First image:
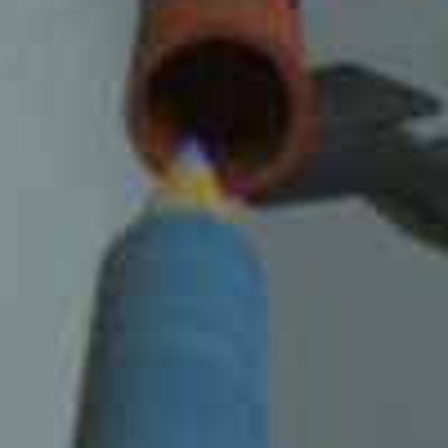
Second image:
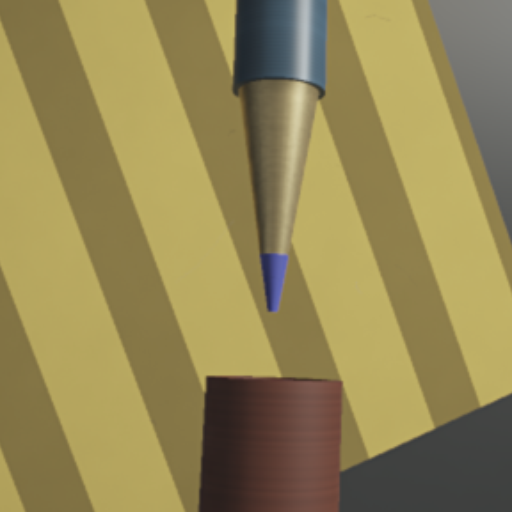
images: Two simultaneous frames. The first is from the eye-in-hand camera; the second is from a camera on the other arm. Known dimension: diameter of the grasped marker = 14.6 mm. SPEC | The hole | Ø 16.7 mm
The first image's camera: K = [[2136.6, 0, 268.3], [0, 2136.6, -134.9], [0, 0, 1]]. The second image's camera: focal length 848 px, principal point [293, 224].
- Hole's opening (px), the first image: [216, 110]
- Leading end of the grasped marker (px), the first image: [190, 146]
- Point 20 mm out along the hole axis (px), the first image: [214, 177]
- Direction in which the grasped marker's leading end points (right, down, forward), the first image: [-0.01, -0.23, 0.97]
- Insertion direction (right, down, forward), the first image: [-0.01, -0.21, 0.98]
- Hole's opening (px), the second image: [274, 378]
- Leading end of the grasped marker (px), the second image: [272, 311]
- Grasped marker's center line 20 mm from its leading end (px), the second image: [276, 182]
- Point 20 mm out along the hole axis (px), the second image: [280, 242]
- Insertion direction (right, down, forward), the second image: [-0.04, 0.99, -0.16]
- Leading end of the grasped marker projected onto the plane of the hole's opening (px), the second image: [269, 377]
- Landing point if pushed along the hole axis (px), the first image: [192, 115]
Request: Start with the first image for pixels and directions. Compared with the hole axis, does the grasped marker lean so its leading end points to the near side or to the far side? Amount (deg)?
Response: 1° to the near side
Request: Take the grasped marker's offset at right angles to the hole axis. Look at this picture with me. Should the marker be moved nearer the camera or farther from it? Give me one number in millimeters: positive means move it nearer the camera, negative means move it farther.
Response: +0.7 mm
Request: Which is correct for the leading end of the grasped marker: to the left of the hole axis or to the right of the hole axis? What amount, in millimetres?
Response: 2.6 mm left
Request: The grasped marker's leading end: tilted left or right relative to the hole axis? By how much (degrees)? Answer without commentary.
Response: 0°
